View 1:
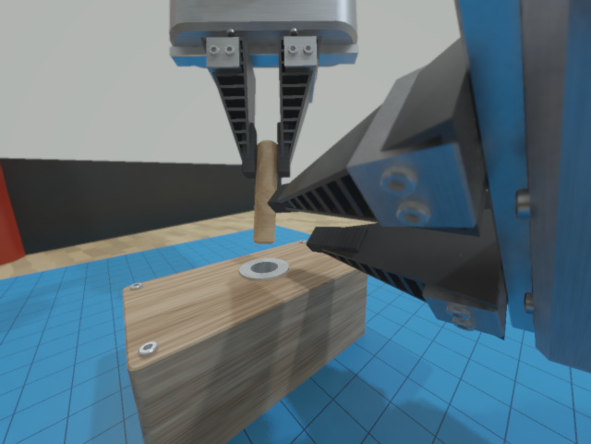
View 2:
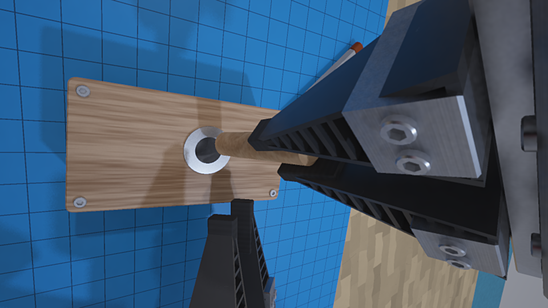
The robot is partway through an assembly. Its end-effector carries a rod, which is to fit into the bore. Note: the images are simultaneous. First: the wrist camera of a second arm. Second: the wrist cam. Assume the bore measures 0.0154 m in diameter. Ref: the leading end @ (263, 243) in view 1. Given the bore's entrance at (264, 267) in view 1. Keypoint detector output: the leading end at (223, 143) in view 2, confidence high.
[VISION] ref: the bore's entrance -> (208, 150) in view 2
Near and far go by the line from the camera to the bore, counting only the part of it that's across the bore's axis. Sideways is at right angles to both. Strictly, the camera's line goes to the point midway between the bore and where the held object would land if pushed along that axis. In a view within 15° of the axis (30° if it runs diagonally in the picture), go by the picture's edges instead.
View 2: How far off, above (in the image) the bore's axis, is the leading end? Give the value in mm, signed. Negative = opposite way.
7
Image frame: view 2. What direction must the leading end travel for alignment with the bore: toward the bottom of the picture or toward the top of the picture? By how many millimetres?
7 mm down
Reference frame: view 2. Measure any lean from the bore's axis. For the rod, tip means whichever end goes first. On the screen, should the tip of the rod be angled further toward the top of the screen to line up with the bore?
Yes
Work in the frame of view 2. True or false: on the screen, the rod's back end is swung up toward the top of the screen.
True
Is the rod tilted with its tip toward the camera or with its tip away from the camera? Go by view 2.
It's tilted 6° with its tip toward the camera.
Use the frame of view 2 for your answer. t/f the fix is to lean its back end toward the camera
true
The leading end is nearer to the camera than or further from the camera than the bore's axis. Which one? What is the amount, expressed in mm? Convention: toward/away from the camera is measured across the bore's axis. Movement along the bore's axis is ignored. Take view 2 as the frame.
1 mm further
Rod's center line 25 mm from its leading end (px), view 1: (265, 200)
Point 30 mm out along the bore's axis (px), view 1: (261, 214)
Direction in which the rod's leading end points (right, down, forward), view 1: [-0.04, 1.00, -0.03]
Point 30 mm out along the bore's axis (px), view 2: (227, 163)
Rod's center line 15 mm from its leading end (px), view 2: (240, 144)
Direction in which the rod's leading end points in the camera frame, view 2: [-0.69, -0.06, 0.72]
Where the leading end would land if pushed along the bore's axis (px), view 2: (217, 140)
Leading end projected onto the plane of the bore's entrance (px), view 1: (264, 261)
